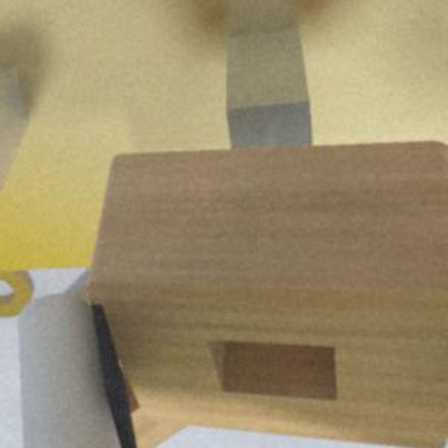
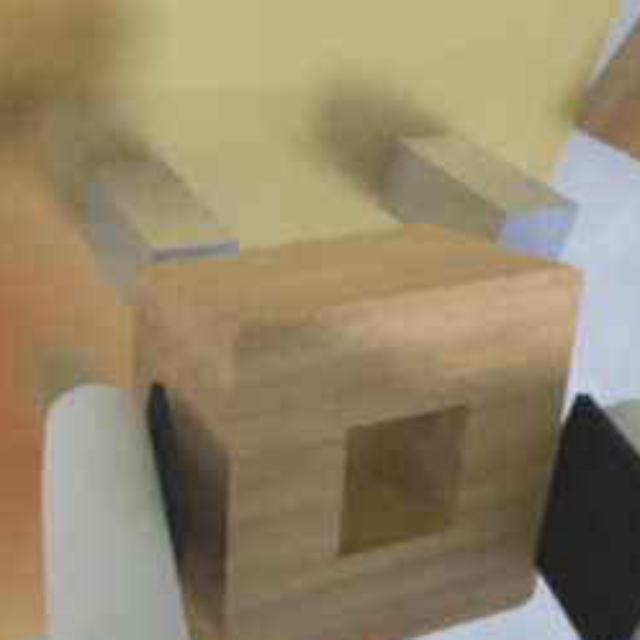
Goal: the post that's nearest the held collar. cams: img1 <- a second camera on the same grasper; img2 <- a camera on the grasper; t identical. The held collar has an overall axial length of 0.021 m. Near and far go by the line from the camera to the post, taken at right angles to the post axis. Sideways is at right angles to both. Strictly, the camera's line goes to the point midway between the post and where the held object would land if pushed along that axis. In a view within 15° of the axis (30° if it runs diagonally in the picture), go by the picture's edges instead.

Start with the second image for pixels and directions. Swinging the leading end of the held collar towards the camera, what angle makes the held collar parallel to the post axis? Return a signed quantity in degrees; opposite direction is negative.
+9
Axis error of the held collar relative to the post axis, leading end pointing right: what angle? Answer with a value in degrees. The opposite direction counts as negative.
-13
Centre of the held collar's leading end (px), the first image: x=277, y=239
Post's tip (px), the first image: x=270, y=138
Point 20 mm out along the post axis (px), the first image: x=274, y=206
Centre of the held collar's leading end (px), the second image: x=282, y=403
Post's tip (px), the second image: x=190, y=286
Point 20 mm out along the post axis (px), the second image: x=252, y=365
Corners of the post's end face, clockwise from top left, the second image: x=153, y=251, x=240, y=242, x=225, y=319, x=143, y=329
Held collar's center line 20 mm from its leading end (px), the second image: x=394, y=475
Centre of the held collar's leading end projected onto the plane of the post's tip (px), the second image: x=190, y=286
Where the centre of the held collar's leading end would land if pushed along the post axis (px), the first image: x=270, y=138
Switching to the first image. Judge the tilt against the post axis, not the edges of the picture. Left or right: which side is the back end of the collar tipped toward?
Left
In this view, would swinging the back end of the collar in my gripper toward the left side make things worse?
Yes
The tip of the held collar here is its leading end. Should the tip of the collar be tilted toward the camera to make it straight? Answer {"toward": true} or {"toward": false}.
{"toward": false}
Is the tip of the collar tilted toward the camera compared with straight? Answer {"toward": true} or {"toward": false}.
{"toward": true}
